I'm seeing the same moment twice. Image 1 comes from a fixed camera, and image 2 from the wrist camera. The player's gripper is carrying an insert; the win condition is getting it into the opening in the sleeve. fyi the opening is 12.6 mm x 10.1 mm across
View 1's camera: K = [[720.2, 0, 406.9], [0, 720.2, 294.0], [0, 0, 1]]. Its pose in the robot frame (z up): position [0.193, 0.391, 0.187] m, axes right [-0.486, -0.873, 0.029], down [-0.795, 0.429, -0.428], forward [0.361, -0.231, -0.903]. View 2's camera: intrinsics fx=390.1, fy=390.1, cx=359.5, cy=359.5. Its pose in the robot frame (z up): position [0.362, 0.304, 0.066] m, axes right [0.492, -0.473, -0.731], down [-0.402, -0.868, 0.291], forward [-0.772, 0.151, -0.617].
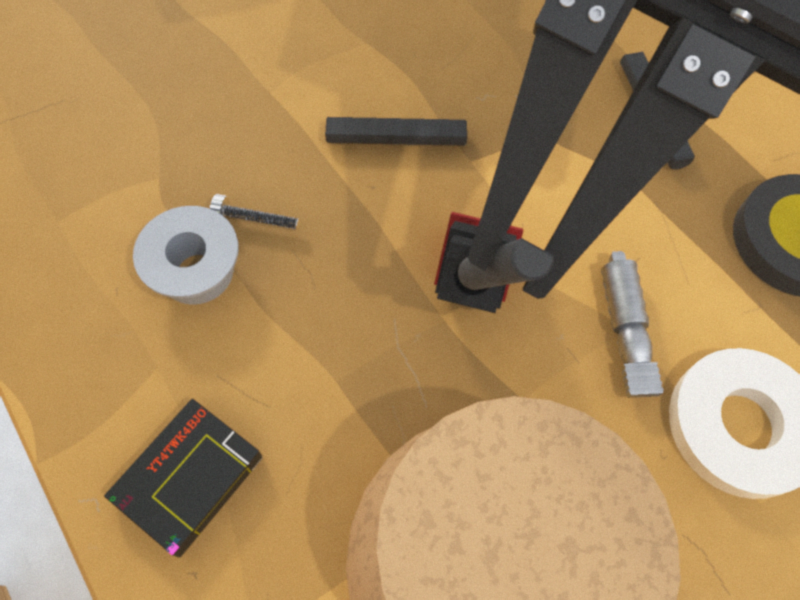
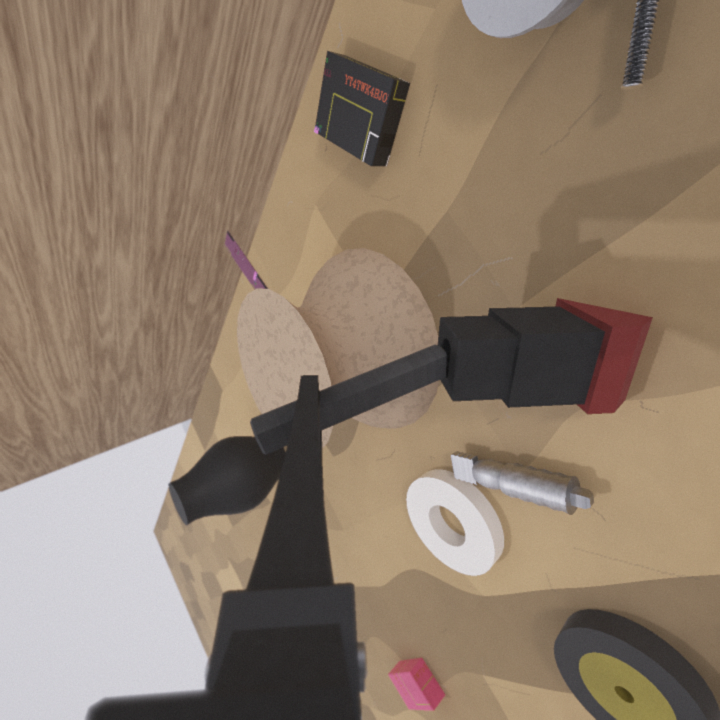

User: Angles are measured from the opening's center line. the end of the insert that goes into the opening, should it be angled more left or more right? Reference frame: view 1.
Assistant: right
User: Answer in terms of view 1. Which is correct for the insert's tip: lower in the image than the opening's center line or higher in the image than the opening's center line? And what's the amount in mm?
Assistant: 1.9 mm higher
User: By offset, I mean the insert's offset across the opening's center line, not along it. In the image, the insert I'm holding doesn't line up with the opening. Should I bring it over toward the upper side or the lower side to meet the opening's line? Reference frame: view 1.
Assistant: lower
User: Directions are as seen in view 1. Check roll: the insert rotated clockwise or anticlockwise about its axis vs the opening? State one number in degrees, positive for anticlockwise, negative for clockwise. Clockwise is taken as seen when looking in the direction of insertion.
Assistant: -15
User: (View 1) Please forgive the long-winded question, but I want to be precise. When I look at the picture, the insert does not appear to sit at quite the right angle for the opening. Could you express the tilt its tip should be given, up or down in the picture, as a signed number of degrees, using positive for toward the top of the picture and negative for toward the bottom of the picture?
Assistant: +14°
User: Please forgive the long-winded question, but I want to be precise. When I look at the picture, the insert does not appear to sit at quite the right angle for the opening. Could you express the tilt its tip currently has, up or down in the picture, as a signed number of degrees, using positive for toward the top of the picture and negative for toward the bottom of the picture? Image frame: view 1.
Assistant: -14°
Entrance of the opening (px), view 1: (473, 277)
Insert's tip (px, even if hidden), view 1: (474, 272)
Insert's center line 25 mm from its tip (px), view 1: (493, 267)
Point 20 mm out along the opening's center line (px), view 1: (470, 288)
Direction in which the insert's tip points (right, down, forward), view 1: [-0.15, 0.03, 0.99]
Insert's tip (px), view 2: (442, 360)
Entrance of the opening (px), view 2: (445, 357)
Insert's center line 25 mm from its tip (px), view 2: (373, 388)
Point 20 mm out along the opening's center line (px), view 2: (385, 359)
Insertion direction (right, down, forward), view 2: [1.00, -0.04, 0.08]
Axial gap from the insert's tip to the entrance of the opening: 1.6 mm
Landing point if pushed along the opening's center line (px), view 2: (447, 359)
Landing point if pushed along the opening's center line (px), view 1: (474, 272)
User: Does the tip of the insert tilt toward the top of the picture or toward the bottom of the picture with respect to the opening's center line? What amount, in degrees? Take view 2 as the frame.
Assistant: 19° up
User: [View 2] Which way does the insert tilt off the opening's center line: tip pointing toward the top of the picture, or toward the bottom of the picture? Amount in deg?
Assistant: 19° up
